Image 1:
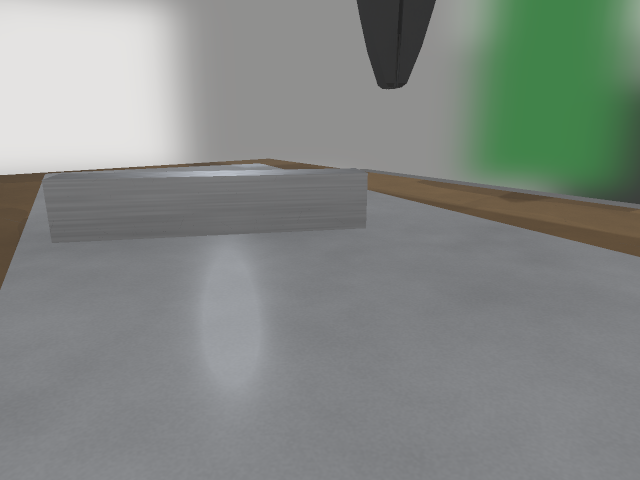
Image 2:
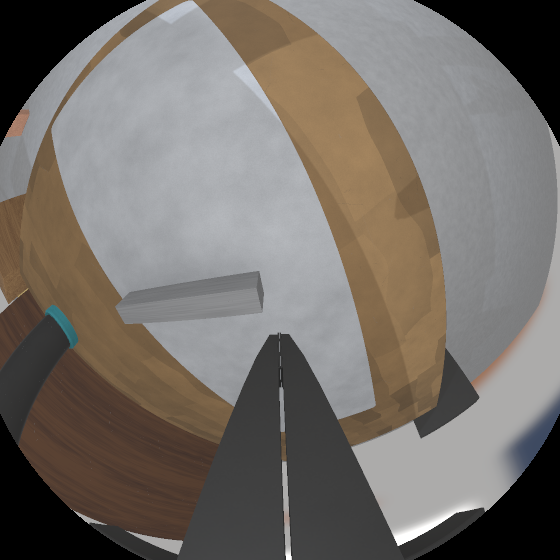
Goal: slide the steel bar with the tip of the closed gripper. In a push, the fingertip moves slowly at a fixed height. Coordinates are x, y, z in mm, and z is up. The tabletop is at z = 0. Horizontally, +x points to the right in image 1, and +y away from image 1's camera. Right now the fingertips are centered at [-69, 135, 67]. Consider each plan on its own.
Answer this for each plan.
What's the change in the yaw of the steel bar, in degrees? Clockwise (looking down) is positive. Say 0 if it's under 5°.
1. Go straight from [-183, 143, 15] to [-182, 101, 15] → -26
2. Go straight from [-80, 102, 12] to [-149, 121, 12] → -12
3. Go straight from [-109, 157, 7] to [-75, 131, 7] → 15
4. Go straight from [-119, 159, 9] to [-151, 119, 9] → 7
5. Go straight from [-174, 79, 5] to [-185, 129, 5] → 27
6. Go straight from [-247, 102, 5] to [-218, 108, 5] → 0
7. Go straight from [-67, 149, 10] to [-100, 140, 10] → 0
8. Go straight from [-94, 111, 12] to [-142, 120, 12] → -14
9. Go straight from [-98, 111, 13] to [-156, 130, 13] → -22
